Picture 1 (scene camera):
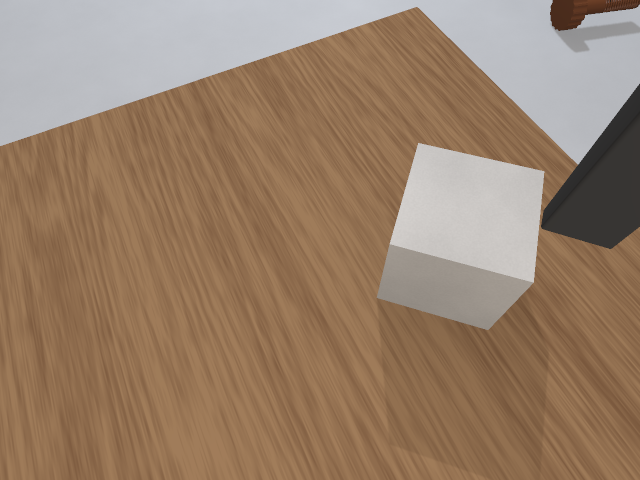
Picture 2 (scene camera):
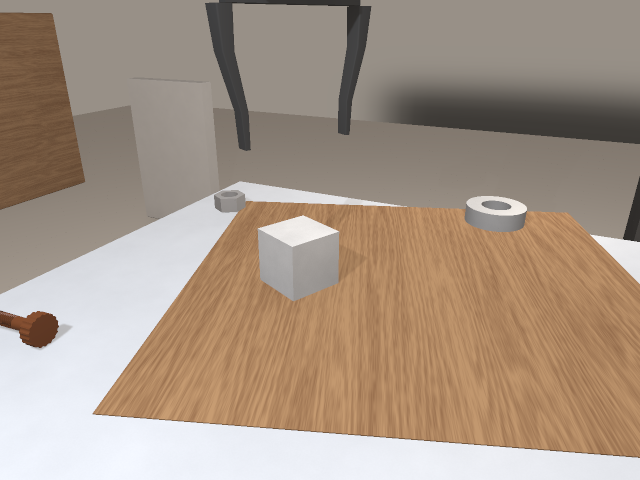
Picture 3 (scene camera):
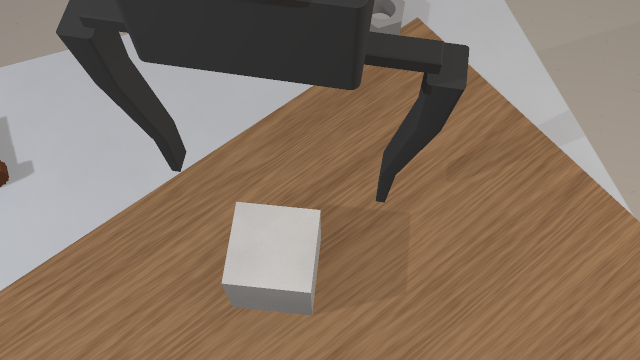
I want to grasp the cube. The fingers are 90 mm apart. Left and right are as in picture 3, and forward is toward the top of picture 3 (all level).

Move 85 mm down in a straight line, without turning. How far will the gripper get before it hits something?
All the way
